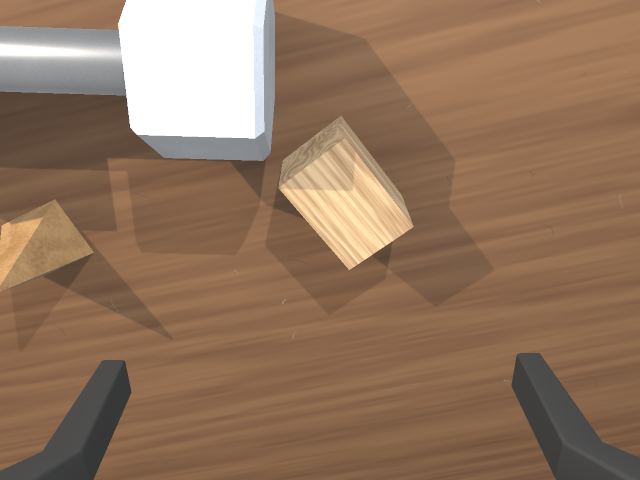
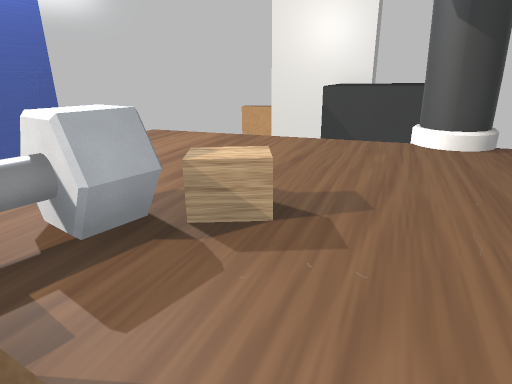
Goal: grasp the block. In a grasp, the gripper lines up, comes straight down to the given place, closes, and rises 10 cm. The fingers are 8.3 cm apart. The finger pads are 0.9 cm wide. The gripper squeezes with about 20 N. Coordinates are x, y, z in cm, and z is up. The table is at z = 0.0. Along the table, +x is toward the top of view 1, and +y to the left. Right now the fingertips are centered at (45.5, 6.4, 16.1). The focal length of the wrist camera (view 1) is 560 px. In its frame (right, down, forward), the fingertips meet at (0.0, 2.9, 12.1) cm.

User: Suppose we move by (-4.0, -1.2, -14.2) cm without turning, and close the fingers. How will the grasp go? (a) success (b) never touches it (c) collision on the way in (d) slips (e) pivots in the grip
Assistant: d

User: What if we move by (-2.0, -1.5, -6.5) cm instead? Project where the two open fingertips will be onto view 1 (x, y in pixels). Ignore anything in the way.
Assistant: (239, 295) and (486, 291)
